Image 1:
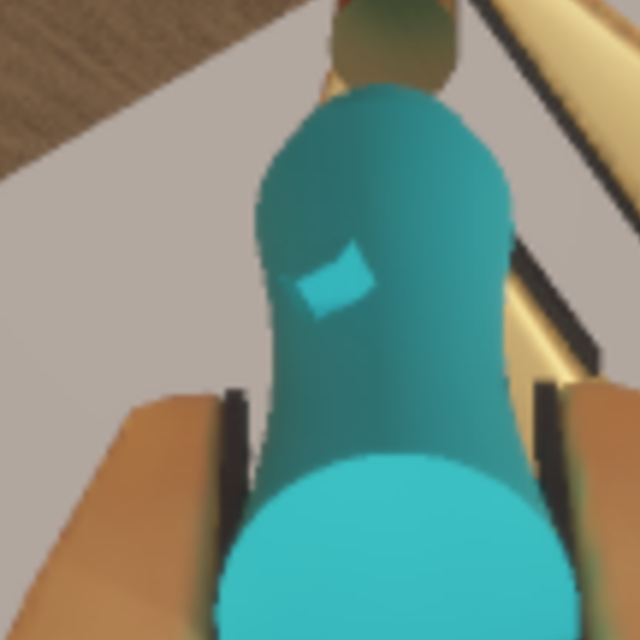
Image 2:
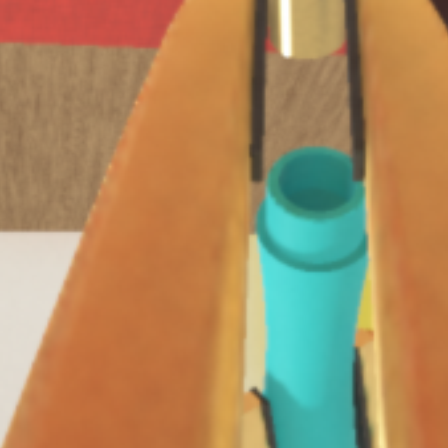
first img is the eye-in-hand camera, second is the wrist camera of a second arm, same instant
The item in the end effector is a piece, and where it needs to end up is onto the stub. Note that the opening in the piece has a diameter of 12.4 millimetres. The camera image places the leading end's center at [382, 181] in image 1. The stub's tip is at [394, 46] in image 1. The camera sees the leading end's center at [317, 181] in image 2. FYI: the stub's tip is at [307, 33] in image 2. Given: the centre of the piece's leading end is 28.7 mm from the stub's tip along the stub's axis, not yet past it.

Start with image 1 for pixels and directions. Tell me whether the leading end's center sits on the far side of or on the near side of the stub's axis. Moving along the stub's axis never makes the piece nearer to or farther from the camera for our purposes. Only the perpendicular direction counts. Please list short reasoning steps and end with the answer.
Image 1: leading end at [382, 181], stub at [394, 46]
Image 2: leading end at [317, 181], stub at [307, 33]
Let g be the gap along the axis, d the offset away from image 1's camera, and s the offset to the right in image 1
s ≈ 0.0 mm
In image 1 it looks 10.5 mm out along the axis: 0.31 g + 0.95 d = 10.5
In image 2 it looks 23.0 mm out along the axis: 0.78 g + 0.48 d + 0.4 s = 23.0
Solving: g = 28.4 mm, d = 1.8 mm
So: far side
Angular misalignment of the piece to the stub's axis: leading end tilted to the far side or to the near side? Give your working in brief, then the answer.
Leading end at [382, 181]
50 mm back along its center line: [391, 456]
If it were straight, that would be at [358, 476]
The difference has a component of 22.3 px to the near side
At about 14.72 px/mm, that's 22.3 / 14.72 = 1.5 mm
Its back end leans asin(1.5 / 50) = 2° that way, so its leading end points to the far side
So: far side
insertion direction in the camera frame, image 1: [0.07, -0.35, 0.93]
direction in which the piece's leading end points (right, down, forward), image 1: [0.03, -0.32, 0.95]
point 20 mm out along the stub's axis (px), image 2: [309, 134]
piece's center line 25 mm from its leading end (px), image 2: [312, 290]
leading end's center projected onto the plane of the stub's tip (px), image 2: [314, 38]
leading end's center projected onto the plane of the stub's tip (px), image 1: [392, 63]
